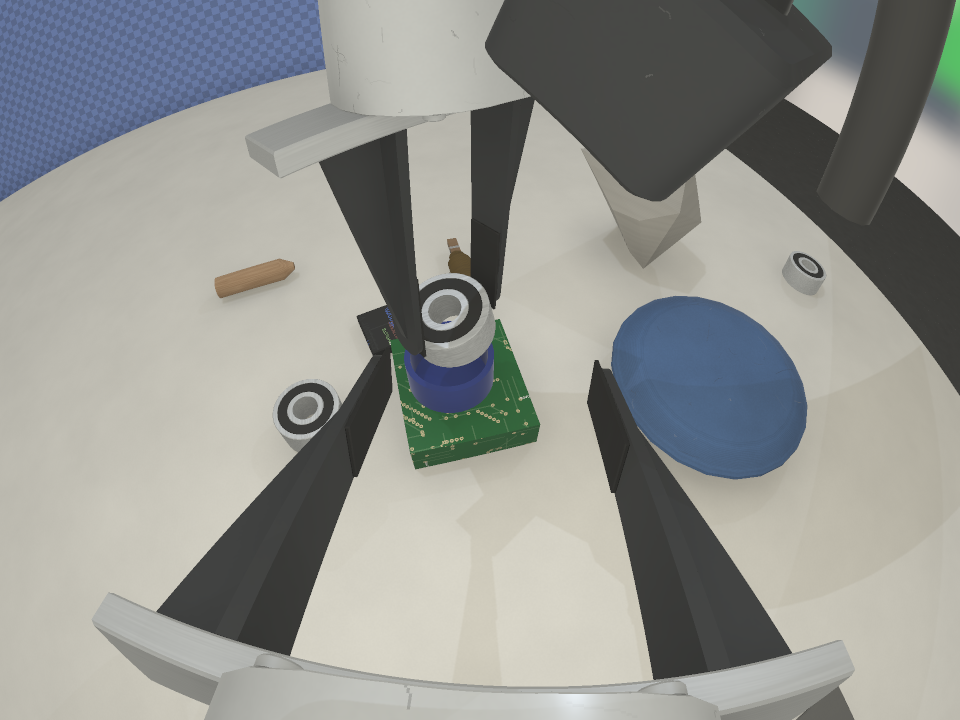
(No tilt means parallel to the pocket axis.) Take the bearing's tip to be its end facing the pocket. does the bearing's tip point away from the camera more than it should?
yes
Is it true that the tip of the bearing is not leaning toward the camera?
Yes
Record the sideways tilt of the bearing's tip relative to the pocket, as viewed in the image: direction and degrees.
Right, 11°
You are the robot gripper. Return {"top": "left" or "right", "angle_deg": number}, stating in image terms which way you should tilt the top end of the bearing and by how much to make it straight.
{"top": "right", "angle_deg": 11}
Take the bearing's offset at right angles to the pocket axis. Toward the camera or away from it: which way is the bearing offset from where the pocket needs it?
Toward
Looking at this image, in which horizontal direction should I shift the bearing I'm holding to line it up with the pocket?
To the left.
